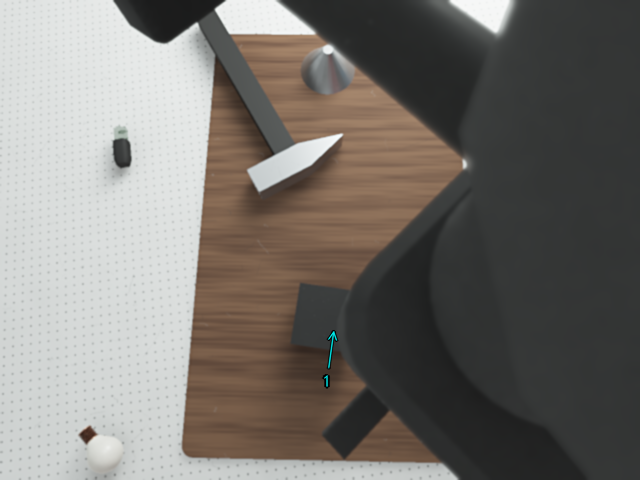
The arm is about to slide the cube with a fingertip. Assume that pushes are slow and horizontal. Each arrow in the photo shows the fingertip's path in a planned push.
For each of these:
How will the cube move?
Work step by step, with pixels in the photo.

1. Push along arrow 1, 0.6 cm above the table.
Center of mass: [325, 318]
Path: [328, 367] to [333, 331]
Looking along the push, its line passes 0.9 cm right of the center of mass.
Pushing on the right turns it counterclockwise.
Answer: It slides, and turns counterclockwise by about 20° (seen from above).
